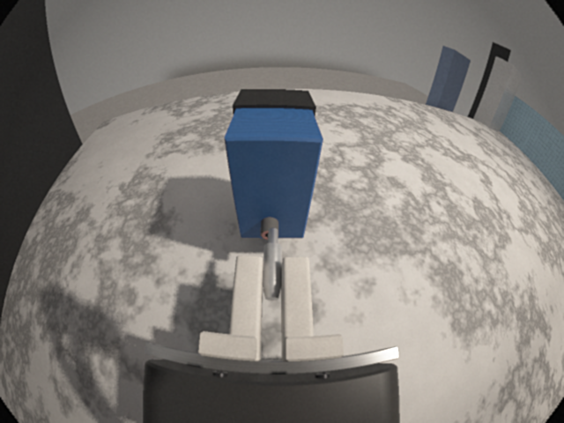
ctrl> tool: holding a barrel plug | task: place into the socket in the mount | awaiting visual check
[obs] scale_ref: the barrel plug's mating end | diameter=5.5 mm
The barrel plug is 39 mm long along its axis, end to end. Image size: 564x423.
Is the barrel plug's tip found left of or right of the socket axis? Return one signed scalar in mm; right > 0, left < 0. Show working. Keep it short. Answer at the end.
Leading end at (273,229), socket at (269,235)
Gap along the axis ≈ 2.6 mm
Pushed straight in, it lands at (273,225)
Its miss has a component of 3.7 px right
Scale that way ≈ 1.71 px/mm
Offset = 3.7 / 1.71 = 2.2 mm
=> 2.2
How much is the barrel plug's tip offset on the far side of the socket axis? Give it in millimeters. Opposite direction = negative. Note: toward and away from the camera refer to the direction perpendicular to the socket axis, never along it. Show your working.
Leading end at (273,229), socket at (269,235)
Gap along the axis ≈ 2.6 mm
Pushed straight in, it lands at (273,225)
Its miss has a component of 9.6 px towards the camera
Scale that way ≈ 1.0 px/mm
Offset = 9.6 / 1.0 = 9.6 mm
=> -9.6
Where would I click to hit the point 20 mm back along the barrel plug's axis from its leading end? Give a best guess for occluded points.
(272,262)
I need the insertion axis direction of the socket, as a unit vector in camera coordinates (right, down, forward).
[-0.02, -0.75, 0.66]
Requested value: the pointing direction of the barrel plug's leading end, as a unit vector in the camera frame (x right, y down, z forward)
[0.00, -0.79, 0.62]
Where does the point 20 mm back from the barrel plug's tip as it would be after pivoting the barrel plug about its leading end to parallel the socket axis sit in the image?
(273,261)
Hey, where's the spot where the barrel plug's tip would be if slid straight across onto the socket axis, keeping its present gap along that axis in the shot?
(269,239)
